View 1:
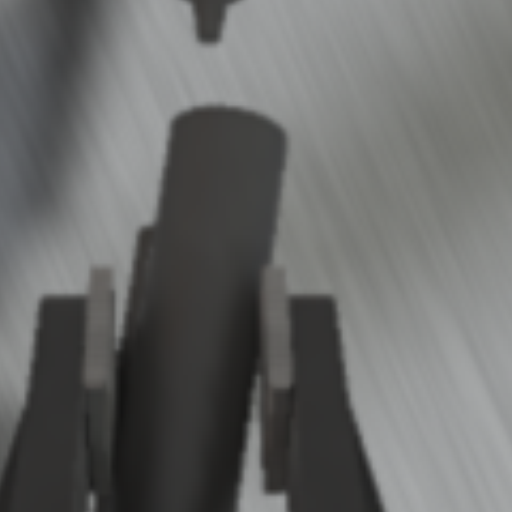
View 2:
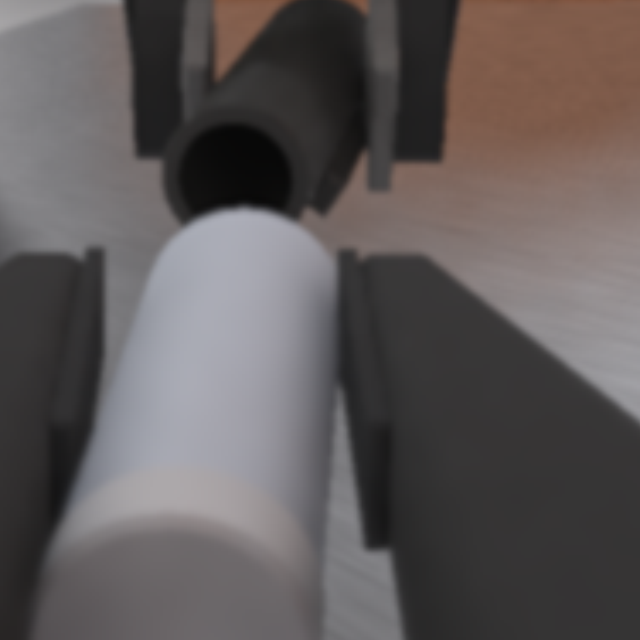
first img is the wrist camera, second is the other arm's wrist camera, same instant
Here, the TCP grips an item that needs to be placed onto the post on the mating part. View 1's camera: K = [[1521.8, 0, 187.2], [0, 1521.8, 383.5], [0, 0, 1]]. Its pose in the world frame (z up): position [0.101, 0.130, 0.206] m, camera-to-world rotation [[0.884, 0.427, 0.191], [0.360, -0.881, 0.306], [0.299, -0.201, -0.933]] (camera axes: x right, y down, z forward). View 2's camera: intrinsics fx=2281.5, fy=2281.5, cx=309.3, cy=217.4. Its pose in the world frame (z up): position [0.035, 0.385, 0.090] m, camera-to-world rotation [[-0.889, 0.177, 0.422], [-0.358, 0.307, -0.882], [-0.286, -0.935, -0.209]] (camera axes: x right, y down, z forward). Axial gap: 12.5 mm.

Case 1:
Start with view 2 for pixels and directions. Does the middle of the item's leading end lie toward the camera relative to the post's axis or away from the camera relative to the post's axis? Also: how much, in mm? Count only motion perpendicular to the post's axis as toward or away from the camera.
1.4 mm toward
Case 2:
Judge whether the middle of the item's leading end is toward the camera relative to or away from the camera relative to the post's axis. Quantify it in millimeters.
1.4 mm toward
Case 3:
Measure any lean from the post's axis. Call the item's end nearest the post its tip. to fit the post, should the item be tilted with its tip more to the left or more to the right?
right
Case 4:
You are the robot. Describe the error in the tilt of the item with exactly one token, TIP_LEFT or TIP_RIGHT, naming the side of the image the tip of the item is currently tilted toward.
TIP_LEFT
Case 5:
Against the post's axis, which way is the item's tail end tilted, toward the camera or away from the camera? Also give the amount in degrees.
1.5° toward
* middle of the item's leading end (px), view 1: [229, 131]
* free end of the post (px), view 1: [208, 38]
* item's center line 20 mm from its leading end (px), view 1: [204, 298]
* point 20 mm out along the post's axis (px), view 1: [201, 199]
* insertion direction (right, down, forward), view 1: [0.04, -0.96, 0.26]
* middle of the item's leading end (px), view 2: [235, 179]
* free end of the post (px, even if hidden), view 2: [258, 242]
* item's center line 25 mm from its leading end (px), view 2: [278, 115]
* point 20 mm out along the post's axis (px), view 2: [271, 181]
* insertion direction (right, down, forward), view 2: [-0.04, 0.27, -0.96]
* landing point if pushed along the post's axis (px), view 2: [224, 217]
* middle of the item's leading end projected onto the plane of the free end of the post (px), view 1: [233, 31]
